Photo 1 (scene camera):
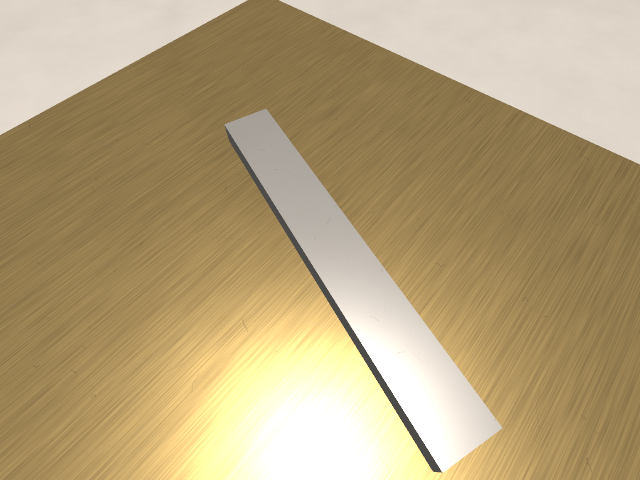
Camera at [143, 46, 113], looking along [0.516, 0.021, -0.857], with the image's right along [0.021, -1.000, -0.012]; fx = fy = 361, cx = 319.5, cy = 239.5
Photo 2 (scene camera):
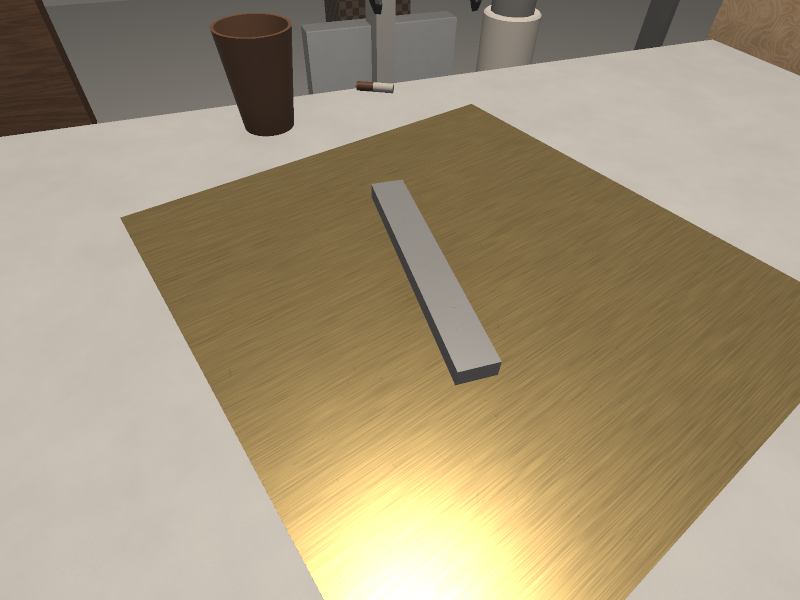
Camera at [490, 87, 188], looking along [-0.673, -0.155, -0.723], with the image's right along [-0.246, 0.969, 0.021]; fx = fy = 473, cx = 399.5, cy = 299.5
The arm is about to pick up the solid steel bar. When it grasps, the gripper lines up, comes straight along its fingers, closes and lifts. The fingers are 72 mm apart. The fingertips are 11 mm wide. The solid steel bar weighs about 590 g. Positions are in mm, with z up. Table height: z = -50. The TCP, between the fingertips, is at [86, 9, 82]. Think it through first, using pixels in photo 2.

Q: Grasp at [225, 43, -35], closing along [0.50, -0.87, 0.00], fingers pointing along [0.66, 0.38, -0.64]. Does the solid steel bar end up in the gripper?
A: Open fingertips: [376, 254] and [470, 239]
Their height above the table: 15 mm
Way in: clear.
The fingers overlap it by 4 mm from their tips.
Width at the pads: 28 mm
Once gripped, the pads press on it head-on.
Weight: about 590 g
Center of mass: [423, 263]
The pads can hold that.
Answer: Yes
